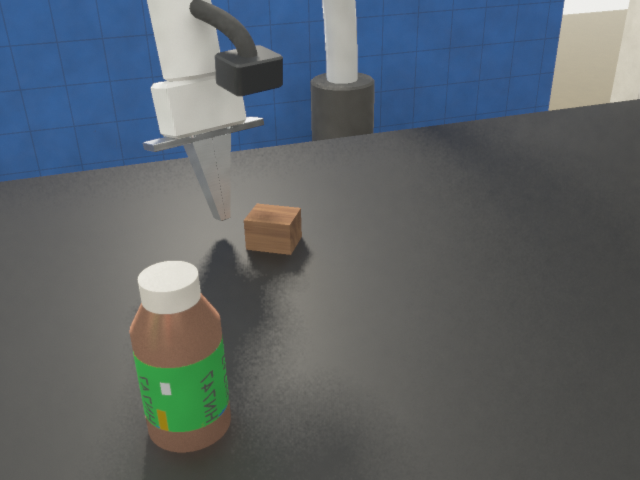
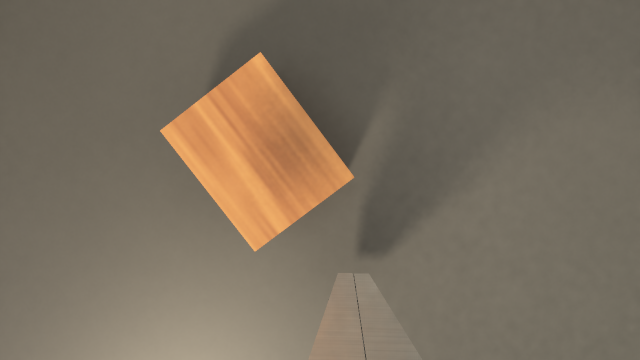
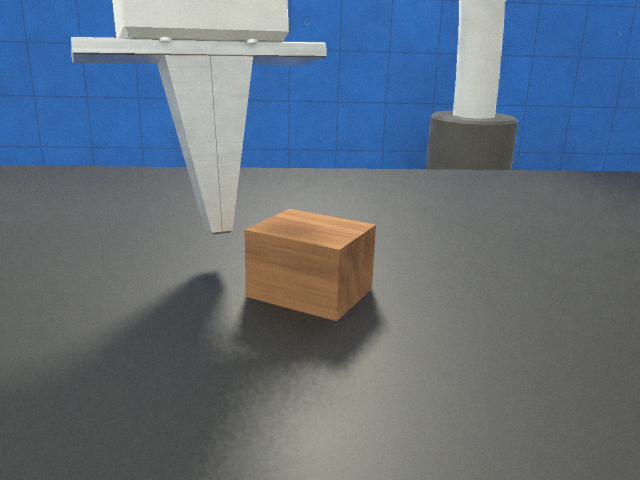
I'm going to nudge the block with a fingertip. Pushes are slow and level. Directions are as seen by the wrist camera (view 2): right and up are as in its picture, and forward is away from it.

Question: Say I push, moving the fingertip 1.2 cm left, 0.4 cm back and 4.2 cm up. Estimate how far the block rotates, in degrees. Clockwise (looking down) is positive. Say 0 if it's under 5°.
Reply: -29

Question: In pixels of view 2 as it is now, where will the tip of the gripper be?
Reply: (310, 147)

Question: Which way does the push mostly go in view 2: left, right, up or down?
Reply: up

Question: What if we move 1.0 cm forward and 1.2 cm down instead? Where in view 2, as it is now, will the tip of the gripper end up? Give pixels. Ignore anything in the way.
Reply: (349, 321)

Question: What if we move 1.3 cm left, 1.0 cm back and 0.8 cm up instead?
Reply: (308, 274)

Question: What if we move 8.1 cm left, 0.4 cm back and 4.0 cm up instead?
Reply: (66, 154)
